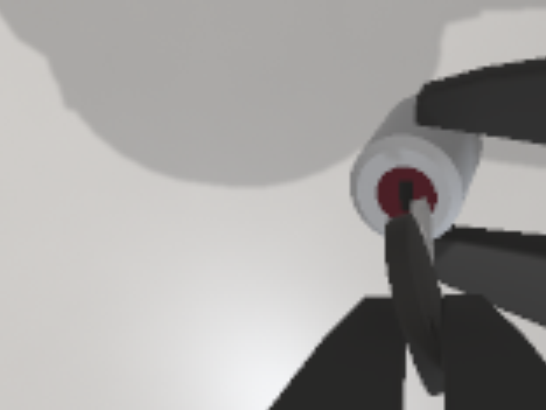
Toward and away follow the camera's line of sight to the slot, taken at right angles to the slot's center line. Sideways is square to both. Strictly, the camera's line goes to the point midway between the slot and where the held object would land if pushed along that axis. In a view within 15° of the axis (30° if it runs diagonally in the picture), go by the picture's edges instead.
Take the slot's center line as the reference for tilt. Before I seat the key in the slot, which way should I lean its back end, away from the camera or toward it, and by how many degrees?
Away from the camera, by 5.2 degrees.
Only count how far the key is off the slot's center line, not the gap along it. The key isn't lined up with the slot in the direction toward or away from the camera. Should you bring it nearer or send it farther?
Farther
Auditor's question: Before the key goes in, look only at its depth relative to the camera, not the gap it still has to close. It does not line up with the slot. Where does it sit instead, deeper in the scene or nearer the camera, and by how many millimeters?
Nearer the camera, 1.7 mm
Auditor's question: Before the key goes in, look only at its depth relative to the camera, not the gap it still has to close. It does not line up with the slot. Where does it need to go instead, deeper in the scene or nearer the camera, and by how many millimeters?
Deeper in the scene, 1.7 mm
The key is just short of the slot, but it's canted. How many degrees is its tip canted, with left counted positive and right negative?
+10.6°
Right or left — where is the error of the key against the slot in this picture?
Right
